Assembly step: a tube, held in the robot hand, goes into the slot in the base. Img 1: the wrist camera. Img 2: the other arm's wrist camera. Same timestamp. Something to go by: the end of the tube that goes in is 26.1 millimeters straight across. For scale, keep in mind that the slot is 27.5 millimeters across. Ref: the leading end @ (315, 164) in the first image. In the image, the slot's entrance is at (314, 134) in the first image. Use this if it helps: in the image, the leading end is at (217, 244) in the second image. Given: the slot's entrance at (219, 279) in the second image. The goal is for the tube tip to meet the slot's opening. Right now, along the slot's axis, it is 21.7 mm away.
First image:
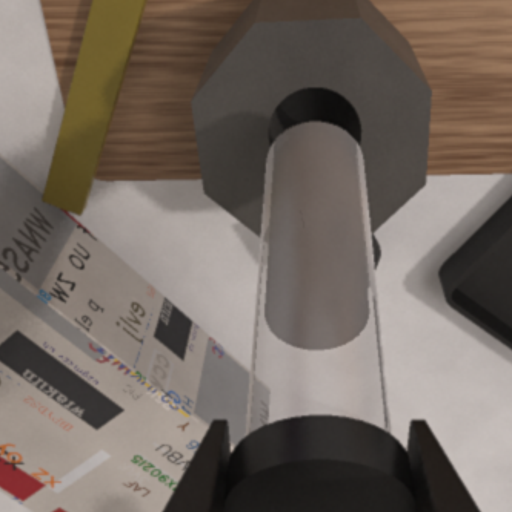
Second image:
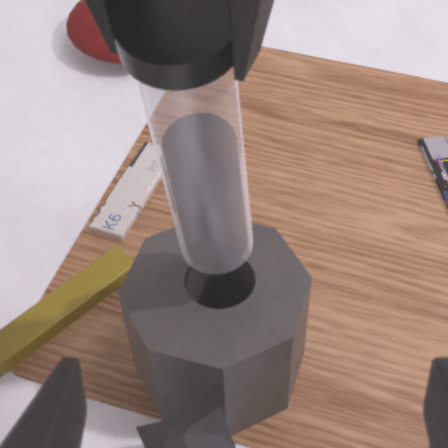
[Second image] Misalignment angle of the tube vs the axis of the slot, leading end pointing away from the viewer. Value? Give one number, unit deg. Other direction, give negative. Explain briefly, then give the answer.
If it were straight, the tube would be seen about 40° from end-on
It's seen about 31° from end-on
Its rear end leans 40 - 31 = 9° toward the viewer, so its leading end points away from the viewer
Answer: 9
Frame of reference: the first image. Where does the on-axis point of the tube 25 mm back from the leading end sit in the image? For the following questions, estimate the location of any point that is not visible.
(315, 219)
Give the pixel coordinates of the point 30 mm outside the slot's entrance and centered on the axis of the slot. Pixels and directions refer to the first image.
(315, 175)
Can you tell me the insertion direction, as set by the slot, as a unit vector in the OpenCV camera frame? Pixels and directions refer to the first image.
[0.00, -0.59, 0.80]
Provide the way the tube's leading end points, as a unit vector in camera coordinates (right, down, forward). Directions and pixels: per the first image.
[0.00, -0.72, 0.70]
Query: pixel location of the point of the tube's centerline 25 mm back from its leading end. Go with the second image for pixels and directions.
(210, 205)
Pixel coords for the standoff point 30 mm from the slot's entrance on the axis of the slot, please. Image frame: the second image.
(217, 228)
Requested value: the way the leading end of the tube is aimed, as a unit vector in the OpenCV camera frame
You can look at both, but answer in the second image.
[0.06, 0.48, 0.88]
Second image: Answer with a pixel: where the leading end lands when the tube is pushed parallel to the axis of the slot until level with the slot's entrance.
(219, 280)
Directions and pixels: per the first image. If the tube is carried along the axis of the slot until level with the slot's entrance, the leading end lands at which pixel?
(314, 135)
